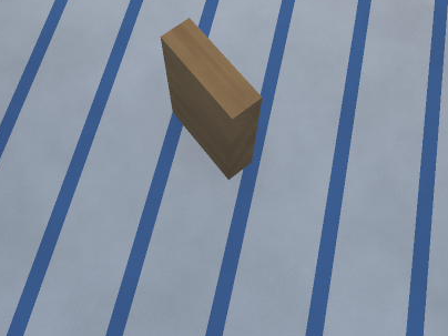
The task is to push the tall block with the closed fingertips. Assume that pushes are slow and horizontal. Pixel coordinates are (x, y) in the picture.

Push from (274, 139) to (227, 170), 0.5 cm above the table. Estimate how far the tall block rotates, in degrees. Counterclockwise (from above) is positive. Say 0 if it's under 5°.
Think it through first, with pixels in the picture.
In the picture, it goes mostly left.
The center of mass is at (210, 105). Projected to the push's height, it's at (211, 133).
The push's line passes below the center of mass.
Pushing left, below the center of mass, turns it clockwise.
Answer: -39
